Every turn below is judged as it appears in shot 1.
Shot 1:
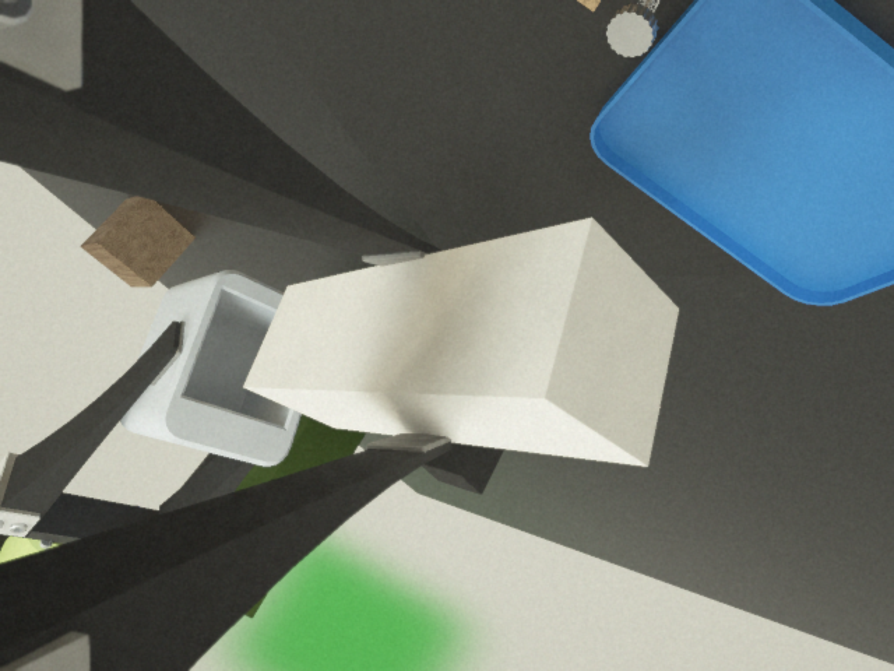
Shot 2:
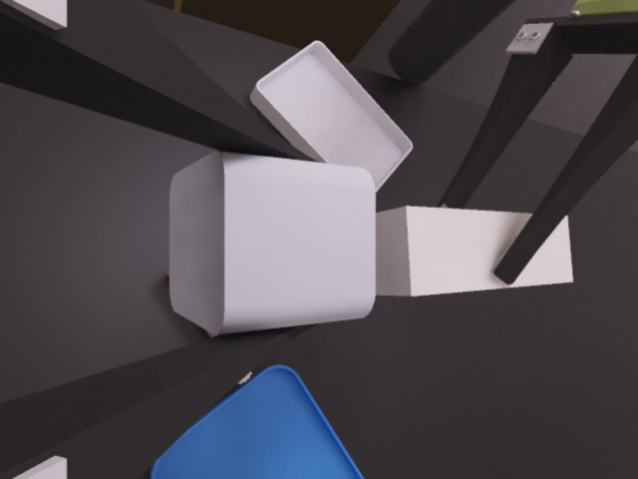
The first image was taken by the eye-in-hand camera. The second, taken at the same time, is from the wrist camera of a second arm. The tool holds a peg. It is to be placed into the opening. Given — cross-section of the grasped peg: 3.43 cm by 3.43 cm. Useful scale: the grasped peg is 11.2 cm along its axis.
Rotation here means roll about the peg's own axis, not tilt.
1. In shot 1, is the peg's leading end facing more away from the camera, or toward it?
Away

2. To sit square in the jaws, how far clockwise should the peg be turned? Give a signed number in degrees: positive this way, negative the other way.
-26.2

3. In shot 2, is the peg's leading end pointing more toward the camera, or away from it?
Toward
